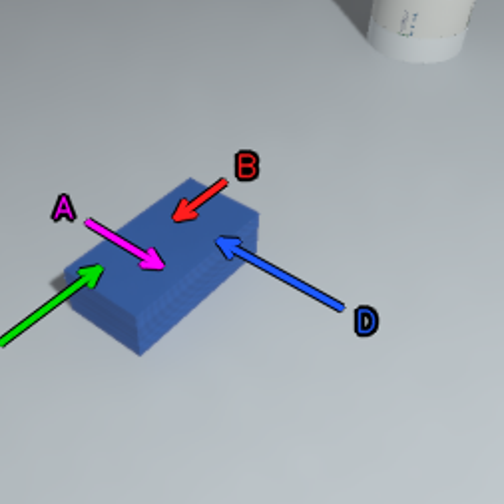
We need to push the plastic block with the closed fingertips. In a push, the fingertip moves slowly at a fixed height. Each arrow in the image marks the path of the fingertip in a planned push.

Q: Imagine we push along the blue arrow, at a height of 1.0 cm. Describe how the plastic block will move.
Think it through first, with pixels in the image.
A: The push goes from [340, 307] to [220, 241].
In the image, it goes mostly left.
The center of mass is at [166, 260].
The push's line passes above the center of mass.
Pushing left, above the center of mass, turns it counterclockwise.
Answer: It slides, and turns counterclockwise by about 25° (seen from above).
